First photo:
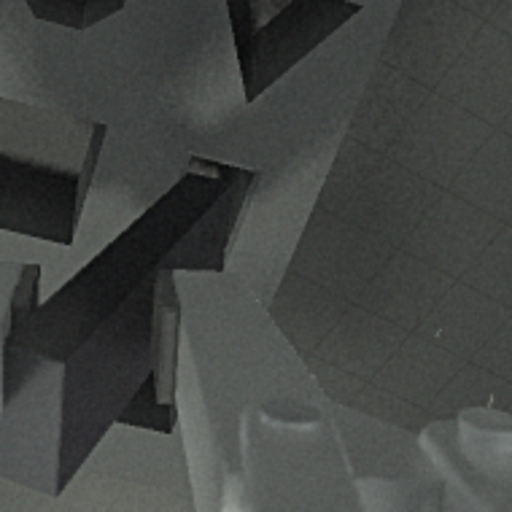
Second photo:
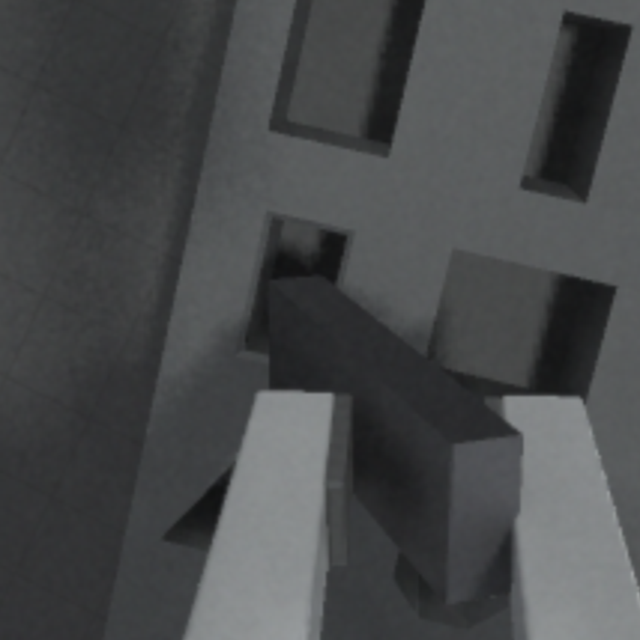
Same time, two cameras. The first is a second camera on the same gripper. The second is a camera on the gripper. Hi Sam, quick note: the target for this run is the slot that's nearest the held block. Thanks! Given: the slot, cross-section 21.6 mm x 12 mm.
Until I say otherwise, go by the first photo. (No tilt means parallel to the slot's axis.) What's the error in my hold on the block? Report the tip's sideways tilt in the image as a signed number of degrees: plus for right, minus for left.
22°
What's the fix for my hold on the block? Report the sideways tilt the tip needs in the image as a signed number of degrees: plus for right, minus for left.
-22°
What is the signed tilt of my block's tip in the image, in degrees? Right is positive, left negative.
22°
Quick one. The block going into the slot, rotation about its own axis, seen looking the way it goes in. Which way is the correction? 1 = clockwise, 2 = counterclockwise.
1
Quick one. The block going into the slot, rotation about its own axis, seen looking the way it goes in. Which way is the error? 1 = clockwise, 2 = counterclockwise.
2
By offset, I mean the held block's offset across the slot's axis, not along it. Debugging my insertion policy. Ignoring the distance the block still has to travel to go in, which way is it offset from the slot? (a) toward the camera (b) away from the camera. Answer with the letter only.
a
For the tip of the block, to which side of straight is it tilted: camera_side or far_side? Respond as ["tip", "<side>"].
["tip", "far_side"]
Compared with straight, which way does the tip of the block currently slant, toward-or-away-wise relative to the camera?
Away from the camera
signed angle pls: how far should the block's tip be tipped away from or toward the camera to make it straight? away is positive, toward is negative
-12°
